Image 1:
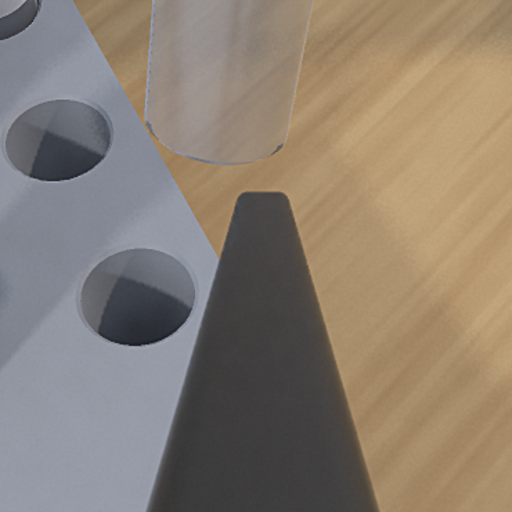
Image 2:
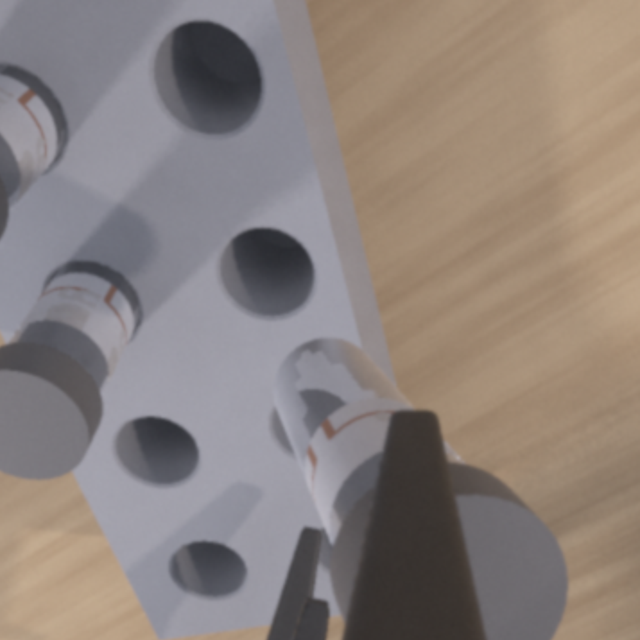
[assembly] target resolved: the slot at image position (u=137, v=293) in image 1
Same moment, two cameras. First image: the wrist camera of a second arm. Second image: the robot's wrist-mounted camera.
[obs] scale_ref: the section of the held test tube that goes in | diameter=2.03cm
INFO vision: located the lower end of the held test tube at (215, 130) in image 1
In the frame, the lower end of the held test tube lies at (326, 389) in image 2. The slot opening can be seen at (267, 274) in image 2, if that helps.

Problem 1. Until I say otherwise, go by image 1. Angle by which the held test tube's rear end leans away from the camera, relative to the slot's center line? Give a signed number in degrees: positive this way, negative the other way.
+17
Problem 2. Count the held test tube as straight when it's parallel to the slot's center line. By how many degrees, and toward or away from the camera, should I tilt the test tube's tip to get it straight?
17 degrees, away from the camera.
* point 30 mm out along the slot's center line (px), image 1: (112, 187)
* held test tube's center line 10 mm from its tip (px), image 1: (224, 62)
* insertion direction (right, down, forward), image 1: [0.01, 0.42, 0.91]
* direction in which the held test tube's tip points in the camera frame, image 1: [-0.16, 0.69, 0.71]
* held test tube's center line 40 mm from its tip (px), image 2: (368, 456)
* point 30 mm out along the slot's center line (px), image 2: (248, 339)
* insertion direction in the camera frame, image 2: [0.00, -0.62, 0.78]
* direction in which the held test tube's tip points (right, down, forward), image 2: [-0.24, -0.37, 0.90]
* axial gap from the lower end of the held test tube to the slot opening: 42 mm
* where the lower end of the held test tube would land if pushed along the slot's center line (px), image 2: (340, 291)
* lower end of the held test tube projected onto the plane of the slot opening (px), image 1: (227, 291)
